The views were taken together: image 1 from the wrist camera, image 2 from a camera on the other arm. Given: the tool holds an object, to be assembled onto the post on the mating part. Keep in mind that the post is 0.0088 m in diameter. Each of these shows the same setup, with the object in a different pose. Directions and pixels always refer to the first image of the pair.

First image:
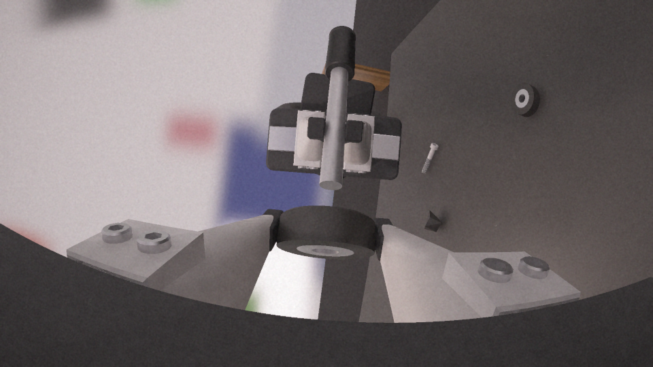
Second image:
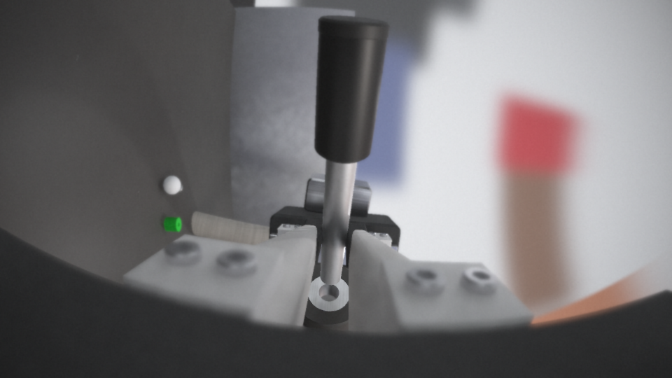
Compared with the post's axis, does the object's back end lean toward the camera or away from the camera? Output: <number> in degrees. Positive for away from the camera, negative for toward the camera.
0

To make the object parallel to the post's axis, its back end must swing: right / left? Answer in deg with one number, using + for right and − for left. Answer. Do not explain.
0

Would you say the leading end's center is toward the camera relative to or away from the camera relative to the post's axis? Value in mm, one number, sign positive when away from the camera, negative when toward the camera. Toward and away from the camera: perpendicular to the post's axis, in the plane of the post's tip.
0.0
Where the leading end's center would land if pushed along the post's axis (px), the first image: (330, 185)
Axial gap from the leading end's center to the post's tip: 14.2 mm

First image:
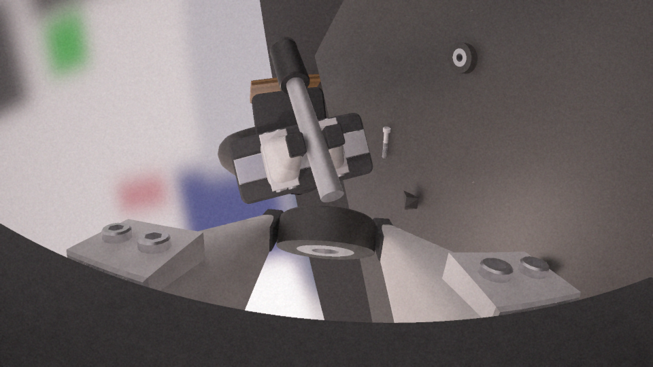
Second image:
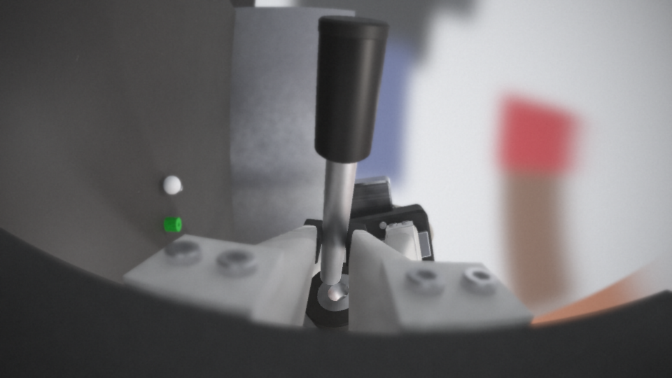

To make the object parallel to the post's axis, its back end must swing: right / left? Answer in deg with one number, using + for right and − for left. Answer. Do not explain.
21

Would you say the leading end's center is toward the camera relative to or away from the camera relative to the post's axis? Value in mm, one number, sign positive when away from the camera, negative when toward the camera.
2.4
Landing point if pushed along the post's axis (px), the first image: (321, 202)
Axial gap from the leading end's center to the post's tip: 7.6 mm

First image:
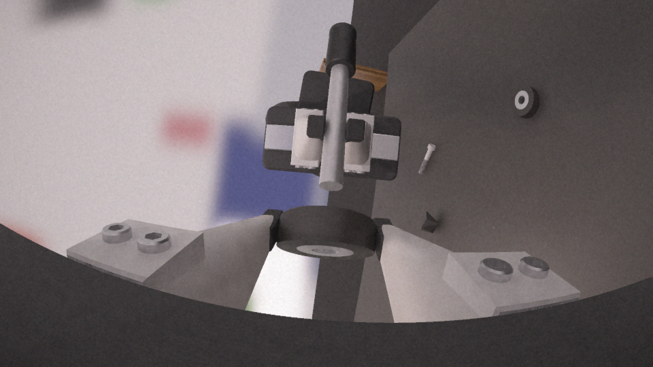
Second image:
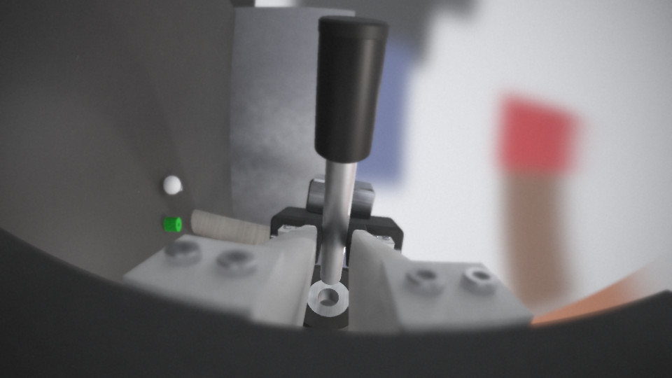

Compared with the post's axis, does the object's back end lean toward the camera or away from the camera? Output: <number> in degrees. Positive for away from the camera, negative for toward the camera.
0

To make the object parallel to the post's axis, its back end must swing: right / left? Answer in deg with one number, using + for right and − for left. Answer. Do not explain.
0

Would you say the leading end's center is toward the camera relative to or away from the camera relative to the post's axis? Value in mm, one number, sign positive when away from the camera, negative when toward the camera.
3.6
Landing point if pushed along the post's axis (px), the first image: (330, 190)
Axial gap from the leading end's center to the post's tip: 12.3 mm

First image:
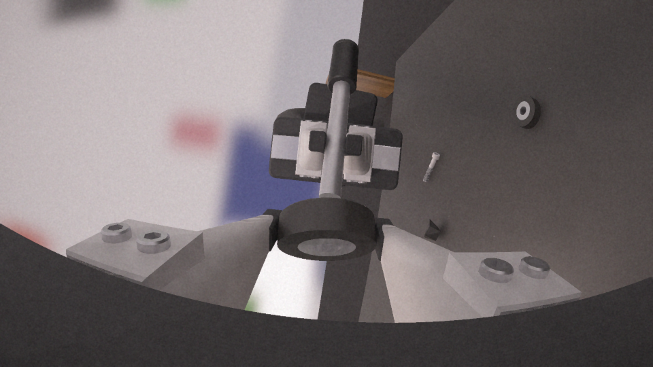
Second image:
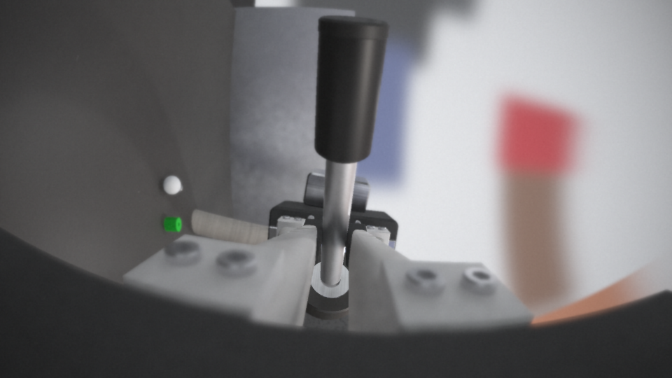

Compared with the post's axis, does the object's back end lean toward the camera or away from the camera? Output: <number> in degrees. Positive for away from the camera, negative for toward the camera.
-6

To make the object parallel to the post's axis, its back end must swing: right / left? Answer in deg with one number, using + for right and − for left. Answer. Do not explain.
-6

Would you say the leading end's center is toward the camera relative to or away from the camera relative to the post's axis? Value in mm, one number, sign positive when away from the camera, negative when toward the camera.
-5.9
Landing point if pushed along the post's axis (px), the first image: (329, 191)
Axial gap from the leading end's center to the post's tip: 10.9 mm
